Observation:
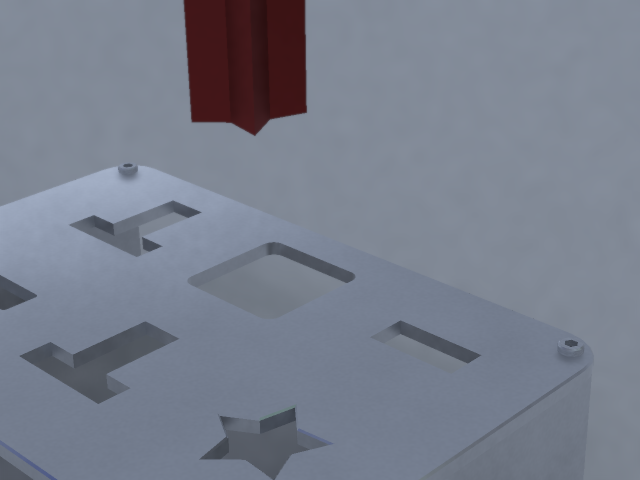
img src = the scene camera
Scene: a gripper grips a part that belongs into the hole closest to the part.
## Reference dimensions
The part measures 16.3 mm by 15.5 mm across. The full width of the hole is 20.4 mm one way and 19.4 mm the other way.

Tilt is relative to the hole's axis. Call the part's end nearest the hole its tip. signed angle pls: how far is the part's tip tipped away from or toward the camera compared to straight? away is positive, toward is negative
+6°
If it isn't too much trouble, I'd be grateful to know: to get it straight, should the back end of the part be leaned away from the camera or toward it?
Away
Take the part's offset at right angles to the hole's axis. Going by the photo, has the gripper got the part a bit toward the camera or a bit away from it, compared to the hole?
A bit toward the camera, 0.6 mm.
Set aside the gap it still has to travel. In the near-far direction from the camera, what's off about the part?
It's too near the camera.
